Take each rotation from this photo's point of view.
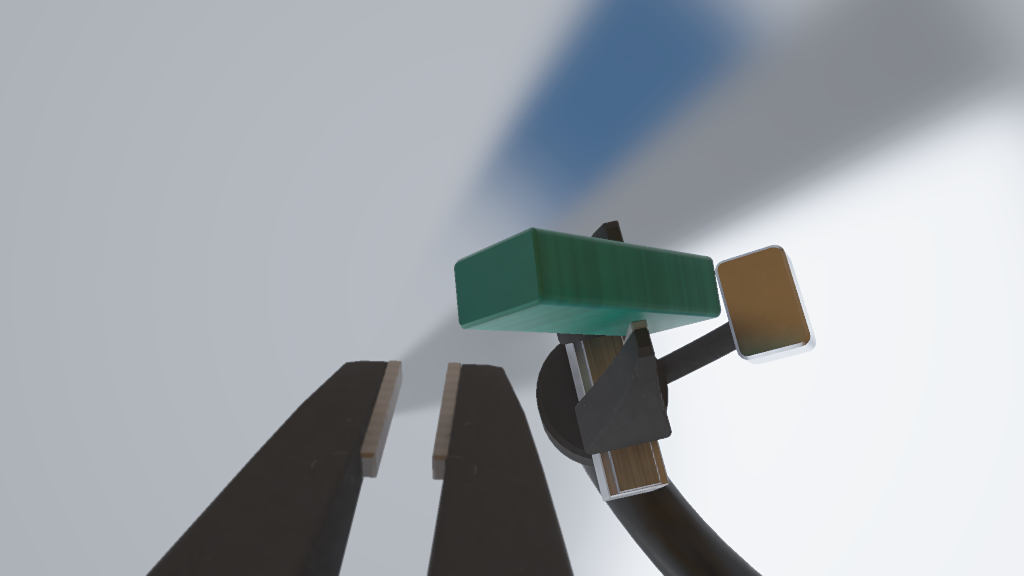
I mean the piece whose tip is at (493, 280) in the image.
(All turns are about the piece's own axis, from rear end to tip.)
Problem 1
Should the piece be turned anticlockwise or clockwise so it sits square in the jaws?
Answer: Anticlockwise
